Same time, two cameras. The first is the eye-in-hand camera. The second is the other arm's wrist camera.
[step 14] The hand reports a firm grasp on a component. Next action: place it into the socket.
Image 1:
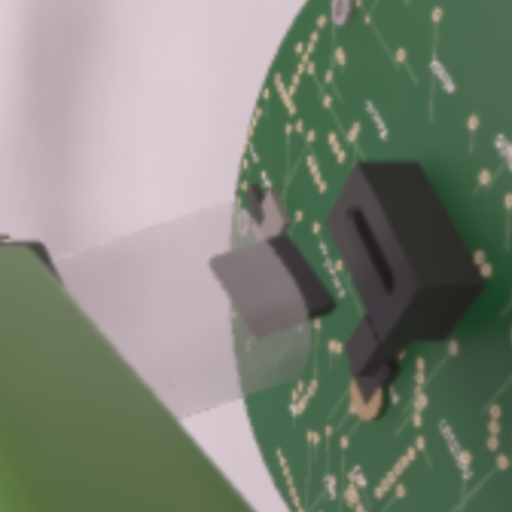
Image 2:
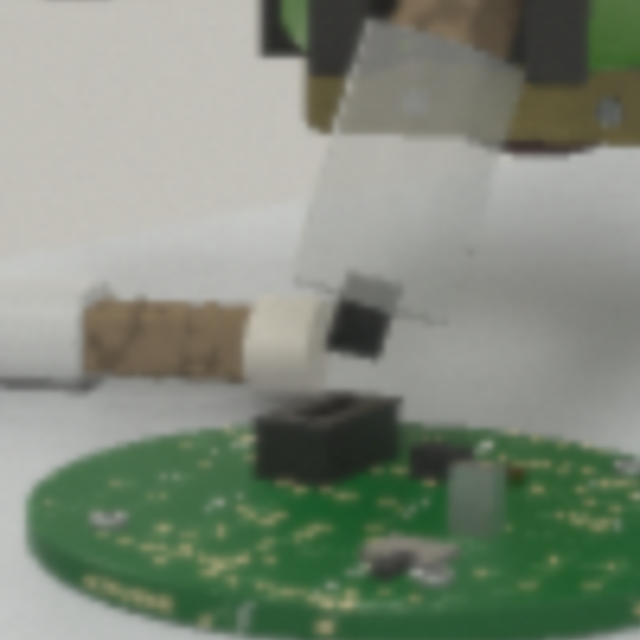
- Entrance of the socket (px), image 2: (329, 406)
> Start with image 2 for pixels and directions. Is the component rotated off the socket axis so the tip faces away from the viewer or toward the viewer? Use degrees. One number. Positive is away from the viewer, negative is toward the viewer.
-6
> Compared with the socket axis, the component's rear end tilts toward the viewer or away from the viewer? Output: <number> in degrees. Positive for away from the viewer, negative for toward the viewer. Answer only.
6
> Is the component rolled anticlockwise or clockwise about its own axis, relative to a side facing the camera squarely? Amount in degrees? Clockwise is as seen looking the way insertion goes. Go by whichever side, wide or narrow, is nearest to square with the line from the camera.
Hard to tell from this view: somewhere between 49° clockwise and 19° clockwise. I'd look again from closer, or from another side.
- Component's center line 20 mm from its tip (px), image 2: (400, 199)
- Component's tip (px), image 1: (309, 271)
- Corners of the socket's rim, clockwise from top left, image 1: (355, 205), (393, 283), (383, 298), (346, 220)
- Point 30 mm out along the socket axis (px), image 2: (335, 165)
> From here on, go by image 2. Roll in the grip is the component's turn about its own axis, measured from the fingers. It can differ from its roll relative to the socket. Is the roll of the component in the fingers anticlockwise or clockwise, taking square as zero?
Clockwise
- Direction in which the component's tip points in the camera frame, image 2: [-0.29, 0.93, 0.20]
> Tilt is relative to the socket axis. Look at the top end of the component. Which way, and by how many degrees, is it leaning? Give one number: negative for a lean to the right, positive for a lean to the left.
-16°
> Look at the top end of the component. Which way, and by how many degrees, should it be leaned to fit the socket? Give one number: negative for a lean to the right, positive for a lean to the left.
+16°
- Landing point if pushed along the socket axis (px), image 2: (349, 408)
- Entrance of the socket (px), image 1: (368, 250)
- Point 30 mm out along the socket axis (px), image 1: (122, 256)
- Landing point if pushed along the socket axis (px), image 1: (362, 269)
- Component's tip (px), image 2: (351, 354)
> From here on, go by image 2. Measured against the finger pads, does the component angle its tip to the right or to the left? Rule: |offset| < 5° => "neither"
Left
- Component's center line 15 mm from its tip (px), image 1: (193, 311)
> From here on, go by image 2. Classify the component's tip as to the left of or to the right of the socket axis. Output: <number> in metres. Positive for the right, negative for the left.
0.0025
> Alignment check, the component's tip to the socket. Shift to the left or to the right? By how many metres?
0.0025 m left
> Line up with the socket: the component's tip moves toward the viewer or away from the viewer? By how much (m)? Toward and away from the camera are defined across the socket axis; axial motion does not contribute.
0.0004 m away
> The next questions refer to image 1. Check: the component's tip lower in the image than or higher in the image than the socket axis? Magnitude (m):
0.0022 m lower
